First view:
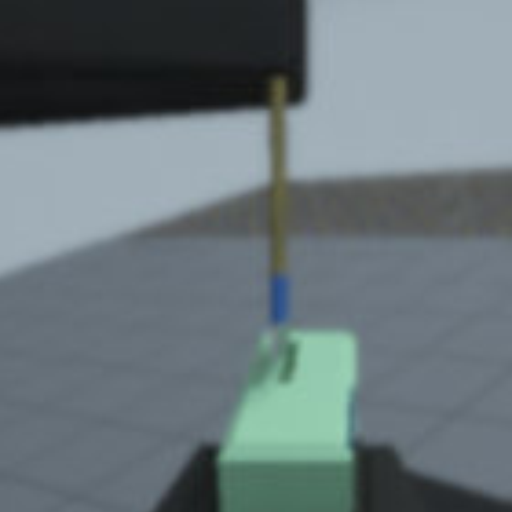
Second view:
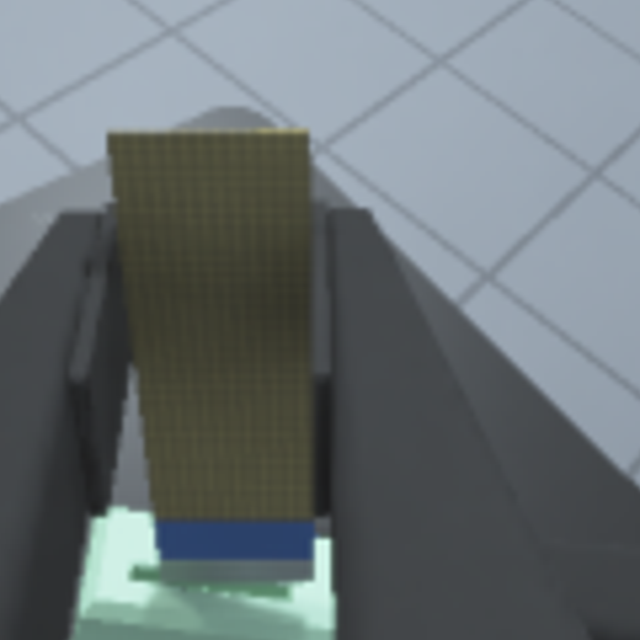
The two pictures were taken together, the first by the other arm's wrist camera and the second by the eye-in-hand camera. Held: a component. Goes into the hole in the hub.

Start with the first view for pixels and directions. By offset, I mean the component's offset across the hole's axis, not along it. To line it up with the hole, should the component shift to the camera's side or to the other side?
the other side
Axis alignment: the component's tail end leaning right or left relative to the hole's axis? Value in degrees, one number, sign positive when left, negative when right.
-1.5
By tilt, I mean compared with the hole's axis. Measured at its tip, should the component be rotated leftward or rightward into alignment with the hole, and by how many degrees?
Rightward, 1.5°
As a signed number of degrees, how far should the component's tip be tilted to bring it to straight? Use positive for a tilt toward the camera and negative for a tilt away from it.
-12.9°
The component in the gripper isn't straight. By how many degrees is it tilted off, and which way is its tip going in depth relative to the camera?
12.9°, tip toward the camera
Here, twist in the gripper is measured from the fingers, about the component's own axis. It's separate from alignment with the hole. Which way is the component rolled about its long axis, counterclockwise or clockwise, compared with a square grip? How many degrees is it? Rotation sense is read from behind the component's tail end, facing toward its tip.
0.0°
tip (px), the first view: [280, 352]
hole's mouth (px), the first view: [288, 360]
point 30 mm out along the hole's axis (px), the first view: [279, 127]
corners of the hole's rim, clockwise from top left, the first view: [286, 339], [299, 339], [289, 383], [275, 383]
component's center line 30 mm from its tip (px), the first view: [278, 113]
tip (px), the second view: [237, 579]
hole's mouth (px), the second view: [212, 582]
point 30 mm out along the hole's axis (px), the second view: [267, 390]
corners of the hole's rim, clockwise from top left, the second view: [133, 564], [290, 585], [290, 599], [131, 578]
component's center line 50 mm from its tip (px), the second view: [213, 208]
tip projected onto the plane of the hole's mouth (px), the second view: [234, 590]
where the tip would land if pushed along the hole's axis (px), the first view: [281, 366]
